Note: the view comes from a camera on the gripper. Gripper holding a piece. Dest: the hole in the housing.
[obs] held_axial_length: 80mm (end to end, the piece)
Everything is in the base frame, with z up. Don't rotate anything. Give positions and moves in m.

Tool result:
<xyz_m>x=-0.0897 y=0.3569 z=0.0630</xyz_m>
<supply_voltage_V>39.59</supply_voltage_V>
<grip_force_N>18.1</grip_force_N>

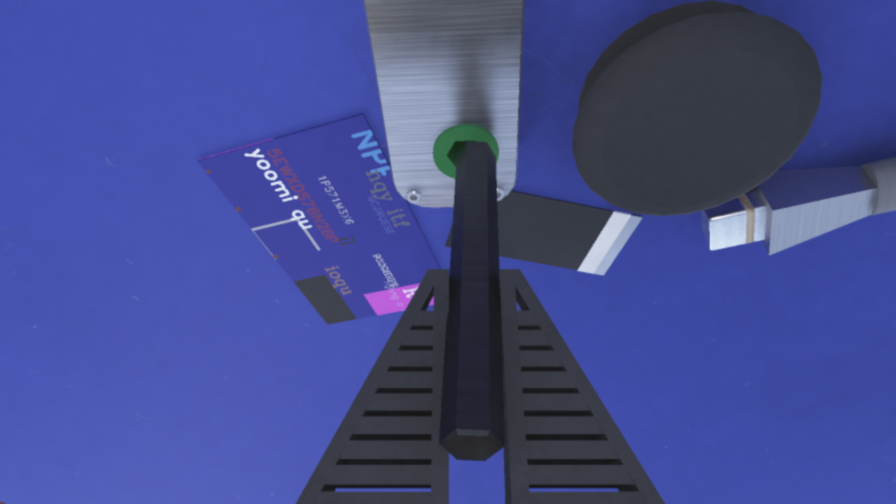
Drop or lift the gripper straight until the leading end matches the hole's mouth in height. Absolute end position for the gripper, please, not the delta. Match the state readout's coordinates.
x=-0.0897 y=0.3569 z=0.0591

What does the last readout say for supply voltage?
39.59 V

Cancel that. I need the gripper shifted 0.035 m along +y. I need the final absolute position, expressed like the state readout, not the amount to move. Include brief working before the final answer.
Now at x=-0.0897 y=0.3569 z=0.0630
Move by x=0.0000 y=0.0350 z=0.0000
x: -0.0897 + 0.0000 = -0.0897
y: 0.3569 + 0.0350 = 0.3919
z: 0.0630 + 0.0000 = 0.0630
Answer: x=-0.0897 y=0.3919 z=0.0630
